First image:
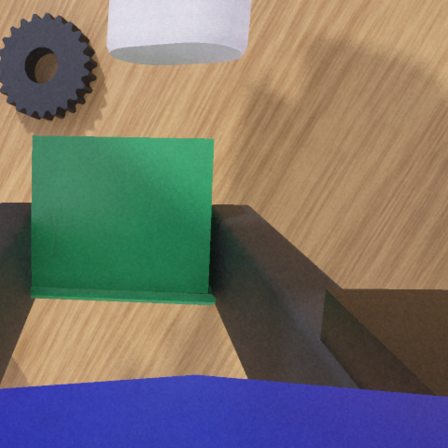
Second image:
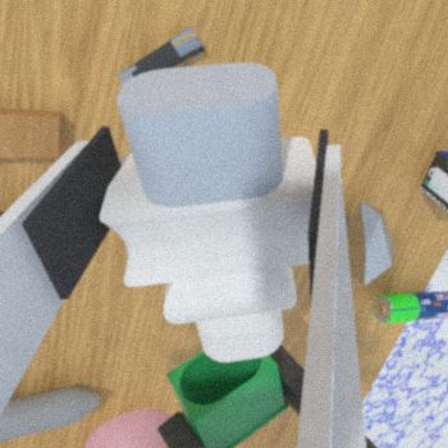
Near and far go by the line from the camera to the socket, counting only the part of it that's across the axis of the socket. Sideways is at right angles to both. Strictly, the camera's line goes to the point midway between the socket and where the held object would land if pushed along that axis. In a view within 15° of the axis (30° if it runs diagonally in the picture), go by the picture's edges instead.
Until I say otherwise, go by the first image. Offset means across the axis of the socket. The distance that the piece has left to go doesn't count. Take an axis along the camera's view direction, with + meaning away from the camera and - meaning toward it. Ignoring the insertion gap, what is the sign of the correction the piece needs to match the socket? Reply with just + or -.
+
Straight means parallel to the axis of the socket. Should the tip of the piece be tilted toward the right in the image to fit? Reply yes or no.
yes
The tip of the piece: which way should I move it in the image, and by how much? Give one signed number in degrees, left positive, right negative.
-3°
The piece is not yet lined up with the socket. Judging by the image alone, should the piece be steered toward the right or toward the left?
Toward the left
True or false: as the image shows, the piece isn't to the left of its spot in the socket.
True
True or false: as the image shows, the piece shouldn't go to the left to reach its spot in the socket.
False
